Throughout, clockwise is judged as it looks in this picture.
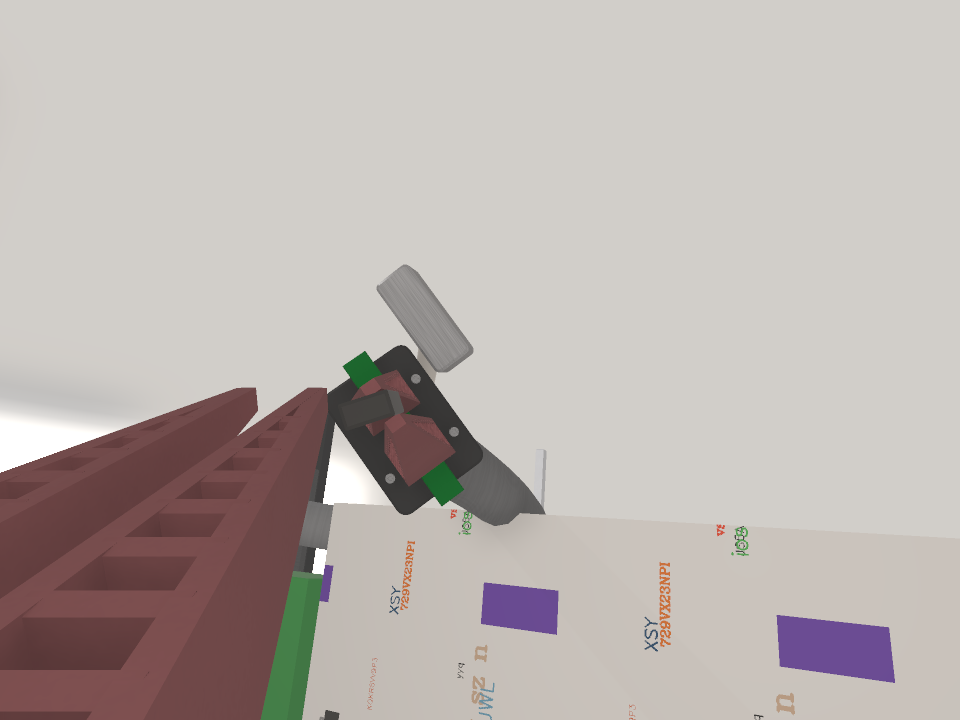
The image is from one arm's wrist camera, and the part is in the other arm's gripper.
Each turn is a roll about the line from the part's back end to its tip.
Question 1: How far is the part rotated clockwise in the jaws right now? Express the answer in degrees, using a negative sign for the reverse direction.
18
